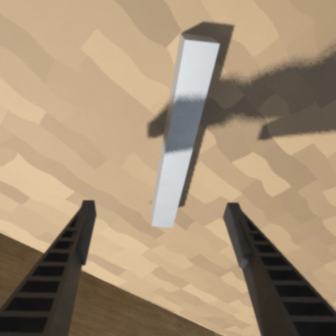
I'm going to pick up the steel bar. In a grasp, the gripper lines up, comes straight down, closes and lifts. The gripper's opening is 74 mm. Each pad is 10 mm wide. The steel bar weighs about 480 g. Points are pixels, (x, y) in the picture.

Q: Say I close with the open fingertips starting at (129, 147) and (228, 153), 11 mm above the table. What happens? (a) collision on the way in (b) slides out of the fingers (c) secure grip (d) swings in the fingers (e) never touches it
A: c
